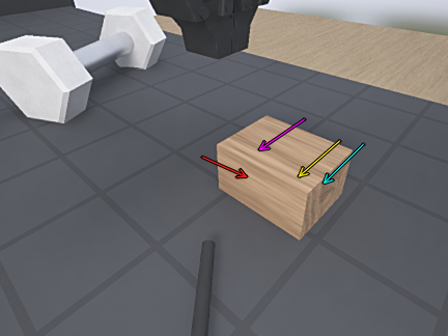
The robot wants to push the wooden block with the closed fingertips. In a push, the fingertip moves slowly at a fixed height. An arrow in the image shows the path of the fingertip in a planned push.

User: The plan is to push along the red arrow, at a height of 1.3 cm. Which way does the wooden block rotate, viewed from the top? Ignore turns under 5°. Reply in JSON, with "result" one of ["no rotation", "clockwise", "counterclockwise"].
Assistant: {"result": "counterclockwise"}
